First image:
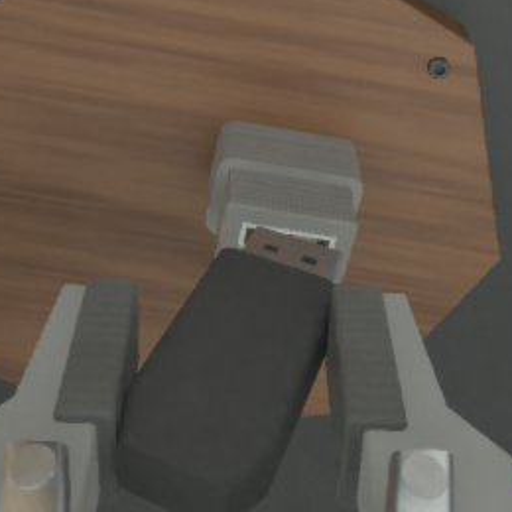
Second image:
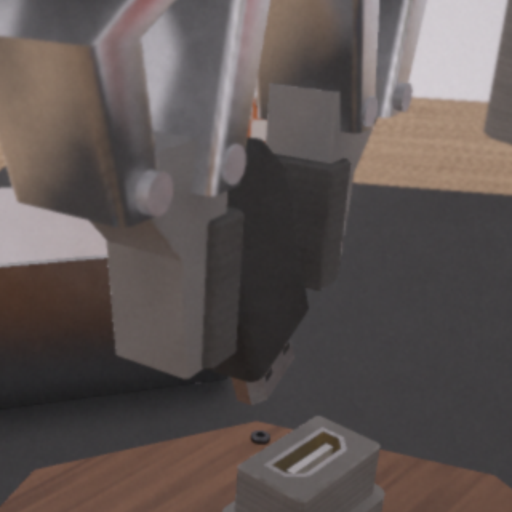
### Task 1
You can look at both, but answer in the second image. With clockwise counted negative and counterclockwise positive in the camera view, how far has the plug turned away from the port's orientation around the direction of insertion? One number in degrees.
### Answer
+9°
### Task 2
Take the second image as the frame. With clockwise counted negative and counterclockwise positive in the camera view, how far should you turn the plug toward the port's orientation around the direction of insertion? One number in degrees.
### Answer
-9°
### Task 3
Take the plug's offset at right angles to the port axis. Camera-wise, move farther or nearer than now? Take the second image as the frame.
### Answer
Nearer
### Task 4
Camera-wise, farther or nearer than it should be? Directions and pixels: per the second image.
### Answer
Farther
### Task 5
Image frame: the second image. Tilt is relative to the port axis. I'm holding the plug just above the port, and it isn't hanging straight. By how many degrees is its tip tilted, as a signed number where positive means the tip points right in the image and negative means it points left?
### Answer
11°
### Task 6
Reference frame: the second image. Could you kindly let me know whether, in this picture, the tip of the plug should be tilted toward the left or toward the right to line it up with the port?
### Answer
The tip should be tilted toward the left.
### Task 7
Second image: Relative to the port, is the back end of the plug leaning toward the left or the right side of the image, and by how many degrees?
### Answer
Toward the left side, 11 degrees
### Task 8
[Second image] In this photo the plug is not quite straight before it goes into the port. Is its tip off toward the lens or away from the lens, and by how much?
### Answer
Away from the lens, 20°
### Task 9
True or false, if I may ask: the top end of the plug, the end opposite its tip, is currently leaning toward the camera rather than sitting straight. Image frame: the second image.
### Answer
True
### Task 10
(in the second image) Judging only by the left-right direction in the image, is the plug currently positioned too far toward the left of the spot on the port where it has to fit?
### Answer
Yes
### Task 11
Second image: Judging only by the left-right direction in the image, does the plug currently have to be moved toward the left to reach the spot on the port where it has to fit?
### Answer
No
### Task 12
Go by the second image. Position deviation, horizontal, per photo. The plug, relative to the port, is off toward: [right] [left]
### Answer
Left
